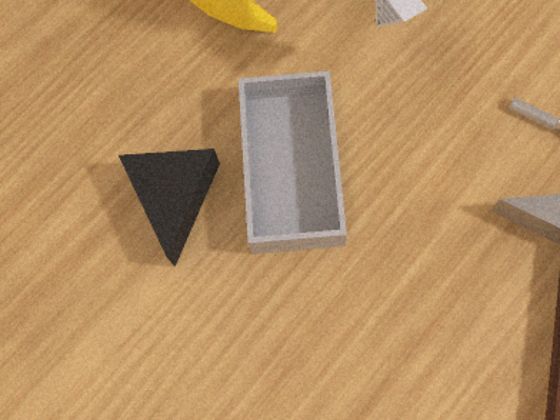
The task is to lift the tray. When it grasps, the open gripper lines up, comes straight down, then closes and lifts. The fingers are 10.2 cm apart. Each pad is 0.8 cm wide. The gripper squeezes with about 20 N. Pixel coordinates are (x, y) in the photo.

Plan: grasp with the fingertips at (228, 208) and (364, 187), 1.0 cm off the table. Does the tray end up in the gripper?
Yes.
